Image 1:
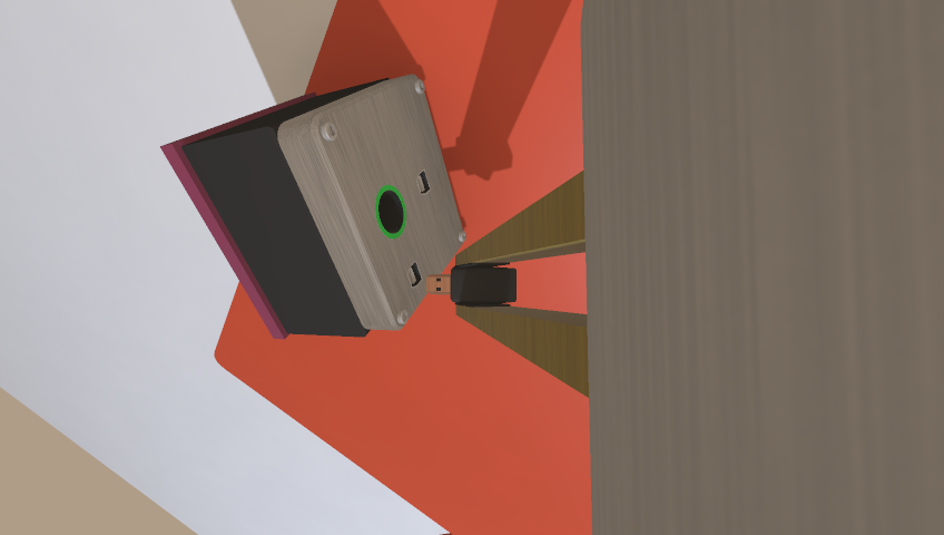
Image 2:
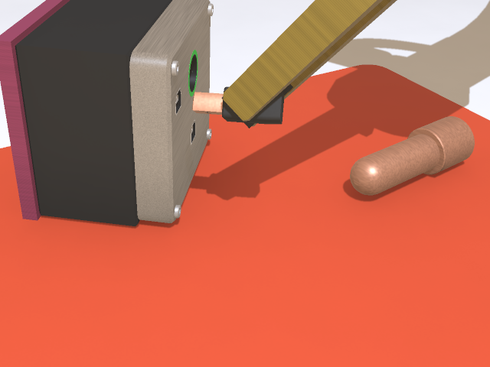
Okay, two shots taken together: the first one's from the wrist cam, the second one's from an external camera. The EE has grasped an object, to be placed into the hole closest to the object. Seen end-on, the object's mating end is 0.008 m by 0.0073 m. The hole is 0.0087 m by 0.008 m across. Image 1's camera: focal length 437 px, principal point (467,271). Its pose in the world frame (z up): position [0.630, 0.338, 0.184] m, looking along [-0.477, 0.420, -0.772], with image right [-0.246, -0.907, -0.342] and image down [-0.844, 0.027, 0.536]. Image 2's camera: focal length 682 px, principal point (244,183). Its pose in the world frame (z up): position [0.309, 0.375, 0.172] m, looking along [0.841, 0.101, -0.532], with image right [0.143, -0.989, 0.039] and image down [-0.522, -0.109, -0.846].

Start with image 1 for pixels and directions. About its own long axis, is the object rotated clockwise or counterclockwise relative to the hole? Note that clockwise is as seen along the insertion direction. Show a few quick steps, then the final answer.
Across its tip, its midline runs from (430,294) to (430,274)
Matched to the hole, that would run from (433,292) to (427,275)
So it's rolled about 34° clockwise
Final answer: Clockwise
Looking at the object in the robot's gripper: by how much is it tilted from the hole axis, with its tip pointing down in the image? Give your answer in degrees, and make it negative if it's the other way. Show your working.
Tip at (430,284)
30 mm back along its center line: (500,285)
If it were straight, that would be at (501,283)
The difference has a component of 1.9 px down in the image
At about 2.71 px/mm, that's 1.9 / 2.71 = 0.7 mm
Its tail end leans asin(0.7 / 30) = 1° that way, so its tip points up in the image
Final answer: -1
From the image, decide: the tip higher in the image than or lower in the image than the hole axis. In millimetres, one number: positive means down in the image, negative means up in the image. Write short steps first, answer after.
Tip at (430,284), hole at (414,275)
Gap along the axis ≈ 7.3 mm
Pushed straight in, it lands at (415,284)
Its miss has a component of 9.1 px down in the image
Scale that way ≈ 2.47 px/mm
Offset = 9.1 / 2.47 = 3.7 mm
Final answer: 3.7
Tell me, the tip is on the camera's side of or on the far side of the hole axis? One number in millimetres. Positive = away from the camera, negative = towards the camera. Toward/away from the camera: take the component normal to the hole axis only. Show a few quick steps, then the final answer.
Image 1: tip at (430,284), hole at (414,275)
Image 2: tip at (194,102), hole at (178,100)
Let g be the gap along the axis, d the offset away from image 1's camera, and s the offset downward in image 1
s ≈ 3.7 mm
In image 1 it looks 6.4 mm out along the axis: 0.85 g + 0.53 d - 0.01 s = 6.4
In image 2 it looks 0.0 mm across the axis (down is positive): 0.99 d - 0.12 s = 0.0
Solving: g = 7.3 mm, d = 0.4 mm
Final answer: 0.4
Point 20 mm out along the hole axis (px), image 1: (458,274)
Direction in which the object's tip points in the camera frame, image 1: [-0.89, 0.00, 0.45]
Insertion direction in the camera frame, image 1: [-0.91, 0.03, 0.42]
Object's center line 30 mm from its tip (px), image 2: (271,107)
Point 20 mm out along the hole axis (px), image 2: (228,105)
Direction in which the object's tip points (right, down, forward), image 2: [-0.99, -0.08, 0.12]
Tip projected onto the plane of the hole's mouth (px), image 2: (176,100)
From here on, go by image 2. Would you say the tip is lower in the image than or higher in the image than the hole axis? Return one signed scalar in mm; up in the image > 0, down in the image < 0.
0.0
